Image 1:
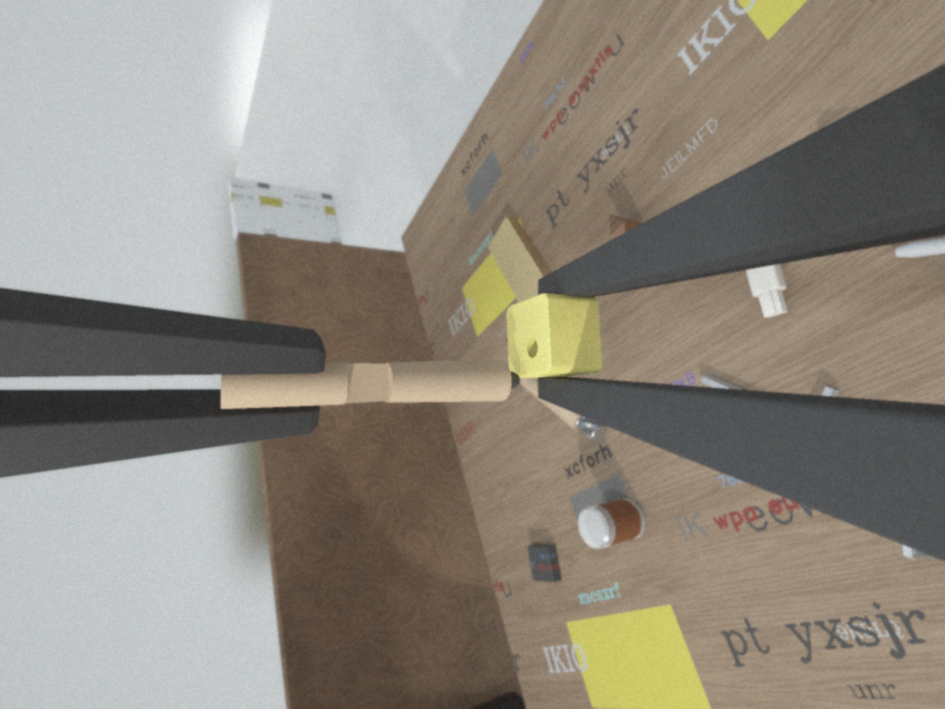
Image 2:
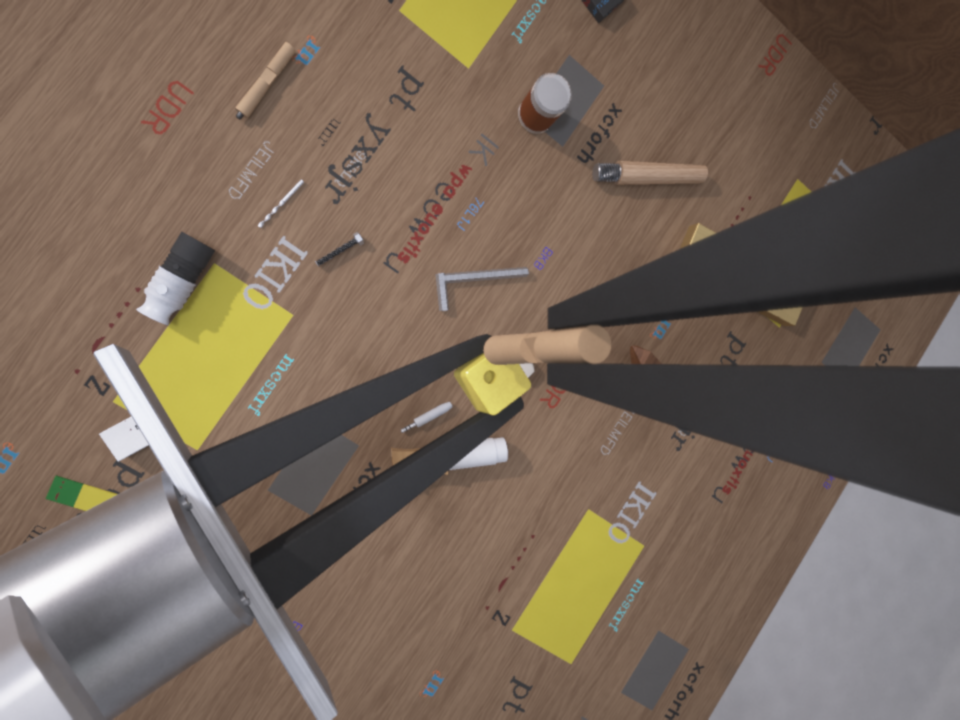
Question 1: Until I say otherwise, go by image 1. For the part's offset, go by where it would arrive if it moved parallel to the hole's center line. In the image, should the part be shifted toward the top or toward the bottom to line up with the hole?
Toward the top
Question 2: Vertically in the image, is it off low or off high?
Low
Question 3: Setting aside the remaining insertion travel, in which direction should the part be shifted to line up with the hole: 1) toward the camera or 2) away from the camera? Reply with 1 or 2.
1
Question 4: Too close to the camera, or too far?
Too far.
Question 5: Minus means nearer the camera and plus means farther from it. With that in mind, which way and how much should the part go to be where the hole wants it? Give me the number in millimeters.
-5.3 mm
